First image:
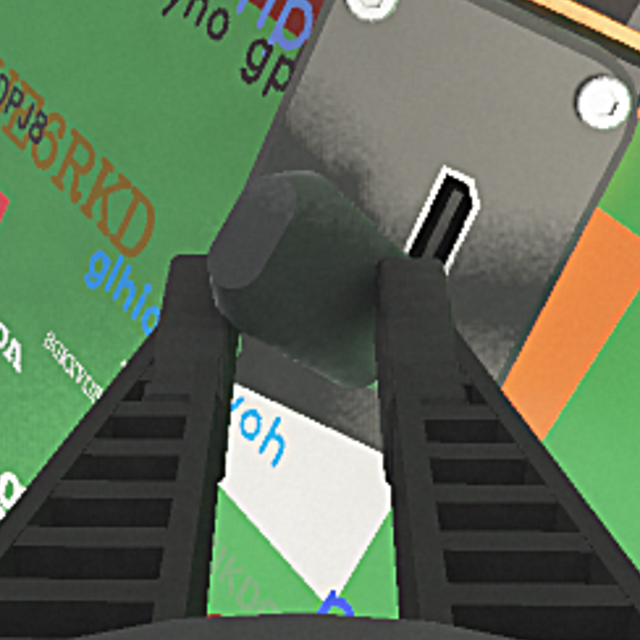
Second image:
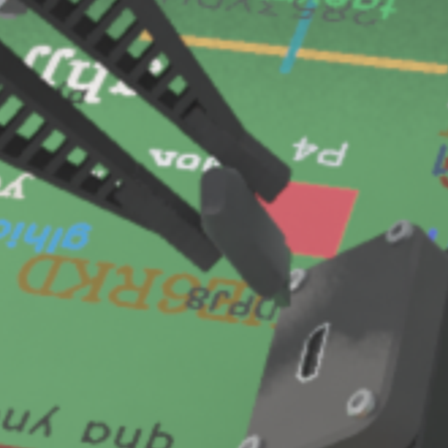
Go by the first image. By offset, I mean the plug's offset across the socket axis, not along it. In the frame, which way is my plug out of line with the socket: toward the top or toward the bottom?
bottom
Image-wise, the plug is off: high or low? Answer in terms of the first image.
Low
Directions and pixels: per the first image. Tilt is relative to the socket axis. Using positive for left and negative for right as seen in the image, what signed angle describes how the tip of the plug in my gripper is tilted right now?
-13°
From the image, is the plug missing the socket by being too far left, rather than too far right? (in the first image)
Yes
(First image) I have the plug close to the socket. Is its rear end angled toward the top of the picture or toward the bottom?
Top
